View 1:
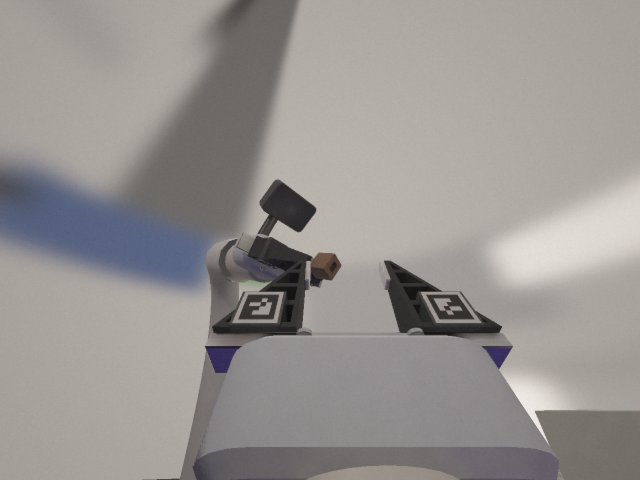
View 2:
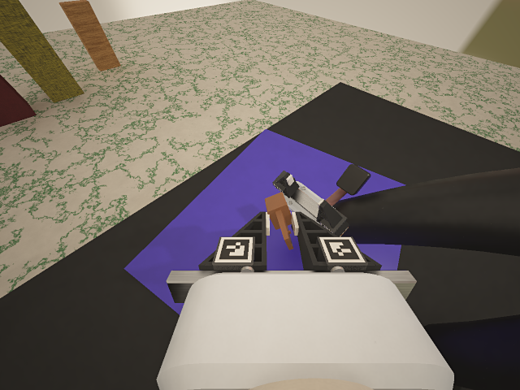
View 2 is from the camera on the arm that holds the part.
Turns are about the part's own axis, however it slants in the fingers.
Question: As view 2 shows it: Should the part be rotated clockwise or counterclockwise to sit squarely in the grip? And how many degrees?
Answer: Clockwise, 22°
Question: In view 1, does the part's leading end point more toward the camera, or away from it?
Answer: Toward
